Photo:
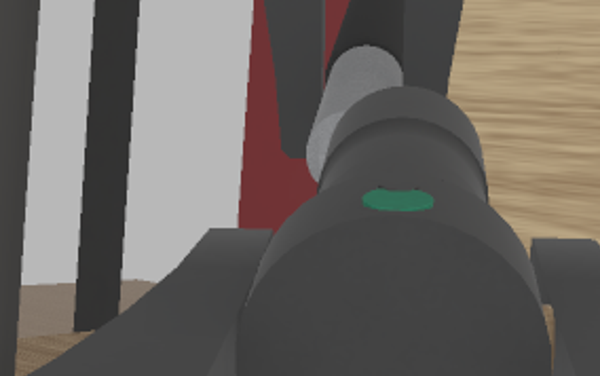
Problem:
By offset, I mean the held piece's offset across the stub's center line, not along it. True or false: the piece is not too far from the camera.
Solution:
True
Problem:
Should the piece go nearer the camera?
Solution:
No
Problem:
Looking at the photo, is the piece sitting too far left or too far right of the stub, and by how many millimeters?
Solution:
Too far right, 7.4 mm
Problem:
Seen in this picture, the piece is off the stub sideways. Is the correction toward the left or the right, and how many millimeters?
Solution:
Toward the left, 7.4 mm
